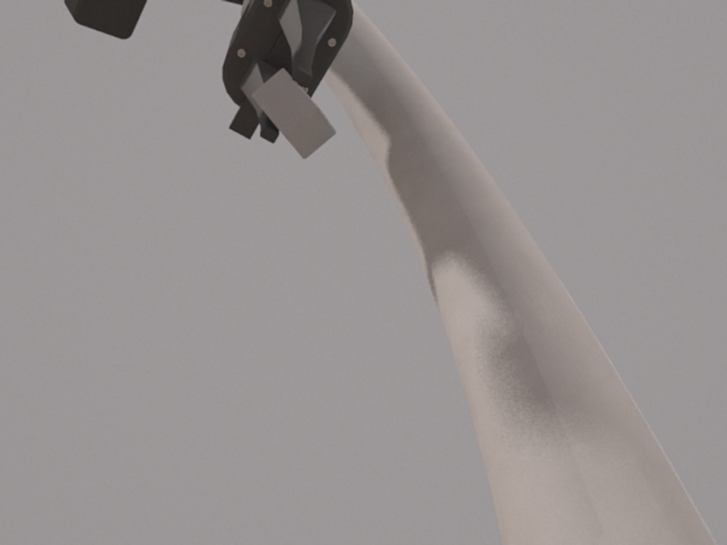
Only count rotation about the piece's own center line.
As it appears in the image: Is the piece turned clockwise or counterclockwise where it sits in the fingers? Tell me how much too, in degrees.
26 deg clockwise

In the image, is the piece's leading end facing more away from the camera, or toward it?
Toward

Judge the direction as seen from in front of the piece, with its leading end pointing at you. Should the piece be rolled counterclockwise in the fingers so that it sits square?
Yes
